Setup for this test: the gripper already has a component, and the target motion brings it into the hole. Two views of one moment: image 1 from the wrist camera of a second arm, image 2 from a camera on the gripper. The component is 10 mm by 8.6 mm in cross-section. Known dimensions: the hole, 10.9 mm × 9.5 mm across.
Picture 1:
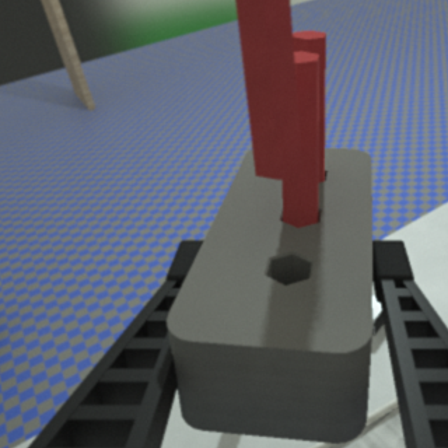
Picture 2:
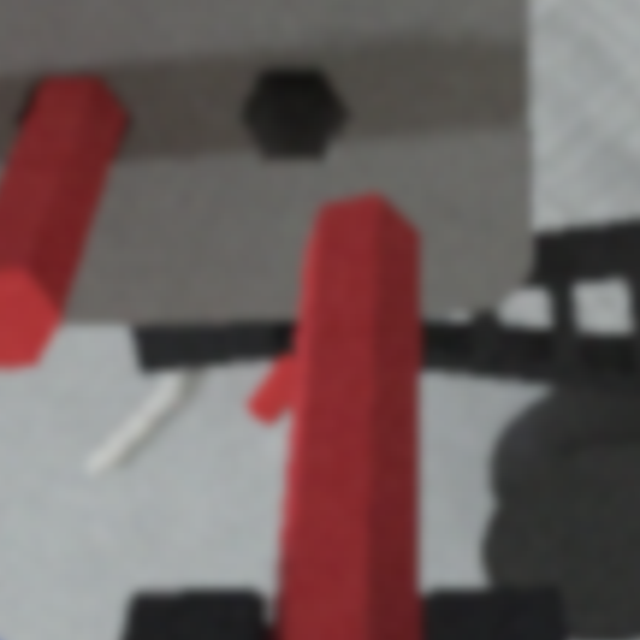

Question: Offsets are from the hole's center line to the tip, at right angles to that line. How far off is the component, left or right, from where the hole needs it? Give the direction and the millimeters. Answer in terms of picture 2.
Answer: 7.0 mm right
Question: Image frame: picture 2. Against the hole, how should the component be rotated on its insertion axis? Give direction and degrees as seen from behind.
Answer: Clockwise 11°
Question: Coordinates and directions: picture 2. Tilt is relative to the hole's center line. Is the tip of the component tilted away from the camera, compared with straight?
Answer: No
